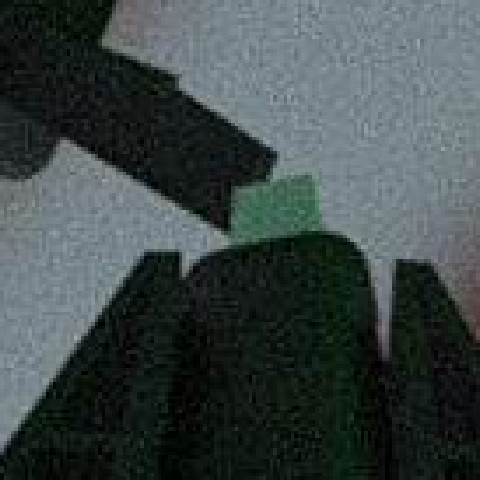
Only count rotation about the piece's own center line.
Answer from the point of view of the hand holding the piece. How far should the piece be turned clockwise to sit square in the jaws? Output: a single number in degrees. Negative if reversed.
+14.3
